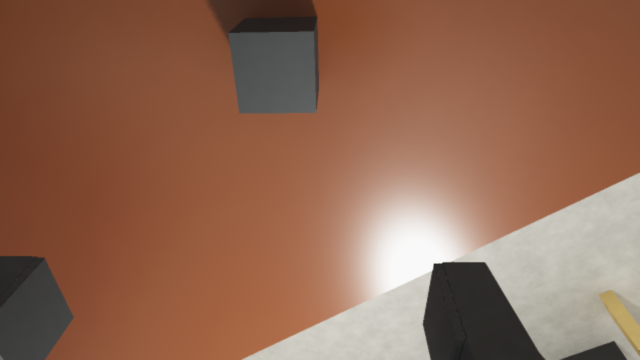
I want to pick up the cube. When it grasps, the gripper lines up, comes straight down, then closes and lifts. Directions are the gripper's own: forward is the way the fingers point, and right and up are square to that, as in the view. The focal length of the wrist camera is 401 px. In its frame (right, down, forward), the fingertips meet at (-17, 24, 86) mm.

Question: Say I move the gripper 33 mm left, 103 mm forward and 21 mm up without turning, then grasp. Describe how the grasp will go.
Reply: A finger hits the cube on the way in.

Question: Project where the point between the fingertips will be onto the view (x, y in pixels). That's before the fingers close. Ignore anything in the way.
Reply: (205, 64)
